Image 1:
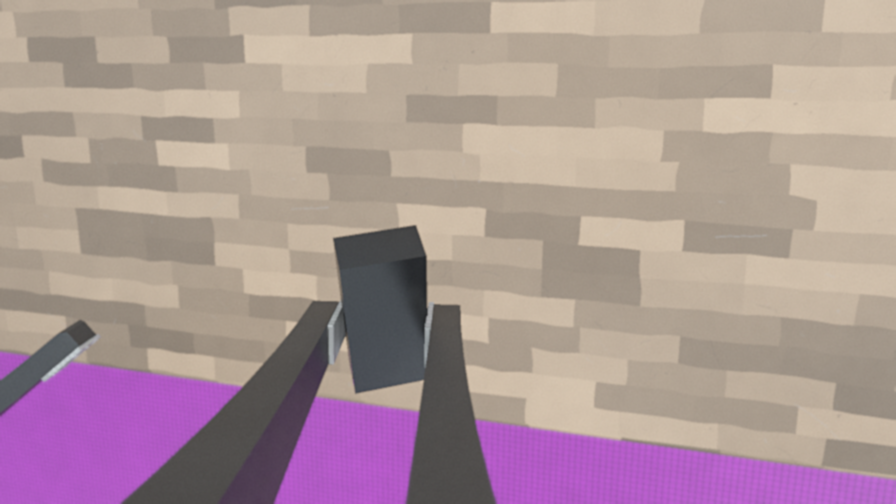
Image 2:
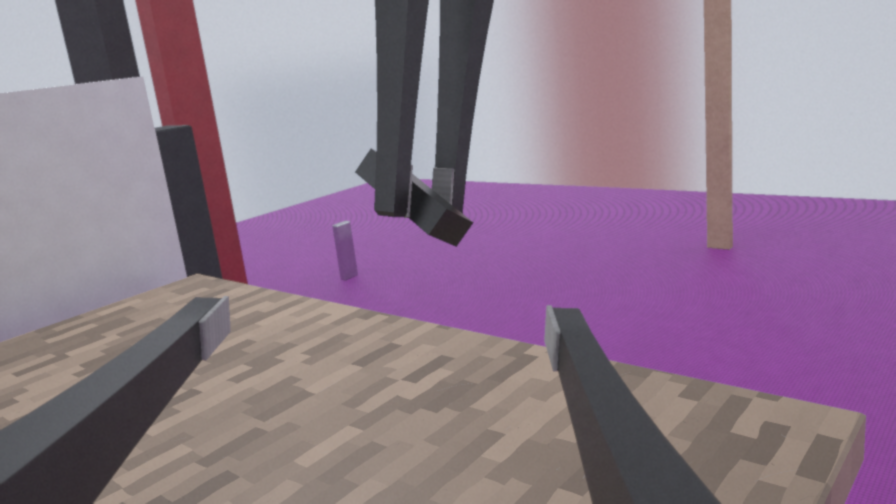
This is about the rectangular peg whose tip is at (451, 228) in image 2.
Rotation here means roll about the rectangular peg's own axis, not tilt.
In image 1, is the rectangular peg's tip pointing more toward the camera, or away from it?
Away
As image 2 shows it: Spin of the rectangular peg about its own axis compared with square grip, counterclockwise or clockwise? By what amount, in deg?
16° clockwise
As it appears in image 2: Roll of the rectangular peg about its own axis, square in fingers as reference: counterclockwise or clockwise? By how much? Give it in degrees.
16° clockwise
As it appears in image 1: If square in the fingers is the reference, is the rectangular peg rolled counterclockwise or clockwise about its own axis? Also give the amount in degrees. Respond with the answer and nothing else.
16° counterclockwise
